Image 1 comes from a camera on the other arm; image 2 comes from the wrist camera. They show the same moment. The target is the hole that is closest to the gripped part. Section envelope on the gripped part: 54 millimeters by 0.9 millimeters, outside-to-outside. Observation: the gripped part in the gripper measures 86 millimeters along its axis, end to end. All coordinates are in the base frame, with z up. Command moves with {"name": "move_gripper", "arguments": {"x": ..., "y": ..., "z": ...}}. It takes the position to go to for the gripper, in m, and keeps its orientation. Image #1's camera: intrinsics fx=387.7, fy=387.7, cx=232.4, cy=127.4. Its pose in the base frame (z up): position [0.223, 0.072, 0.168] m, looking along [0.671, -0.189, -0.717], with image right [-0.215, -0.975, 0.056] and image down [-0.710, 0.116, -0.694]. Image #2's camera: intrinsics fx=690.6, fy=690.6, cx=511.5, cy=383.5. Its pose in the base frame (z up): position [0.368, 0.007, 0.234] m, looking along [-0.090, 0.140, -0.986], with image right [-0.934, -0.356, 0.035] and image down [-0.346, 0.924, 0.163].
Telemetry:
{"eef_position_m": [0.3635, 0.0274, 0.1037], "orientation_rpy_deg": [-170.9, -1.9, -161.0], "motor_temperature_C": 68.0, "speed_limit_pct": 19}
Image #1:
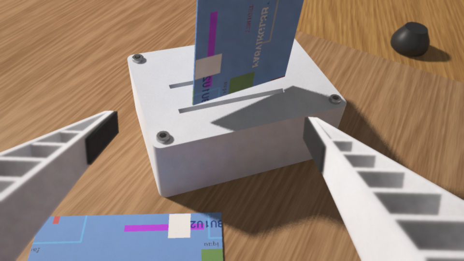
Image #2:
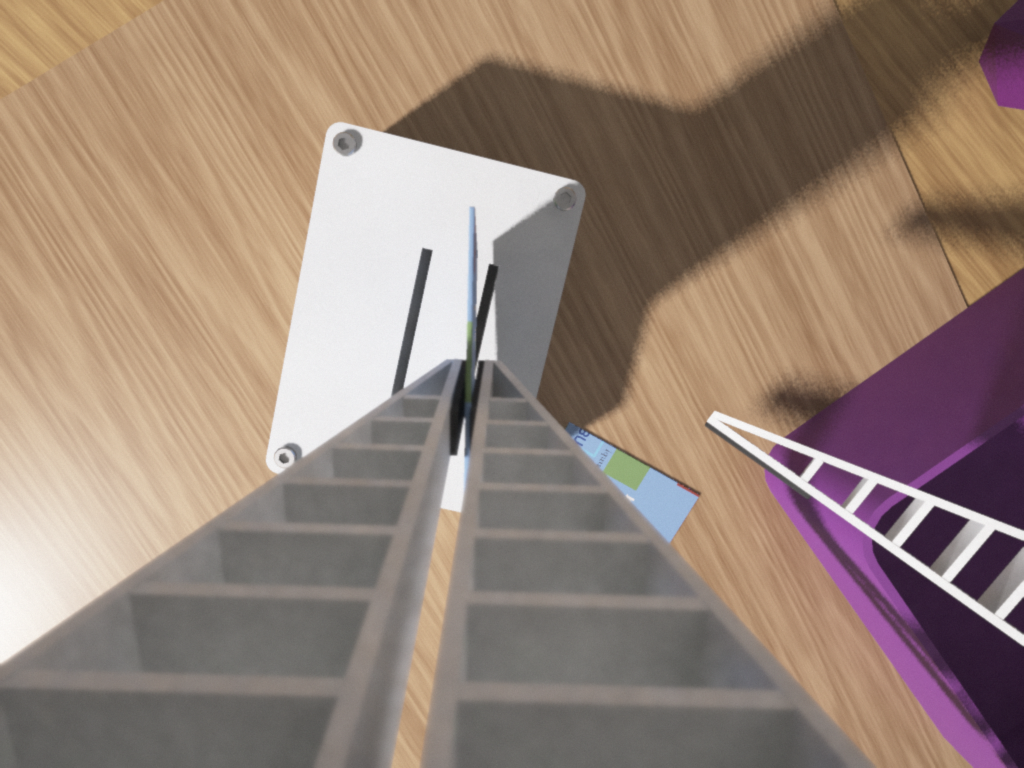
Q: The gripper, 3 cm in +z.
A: {"name": "move_gripper", "arguments": {"x": 0.3635, "y": 0.0274, "z": 0.1337}}
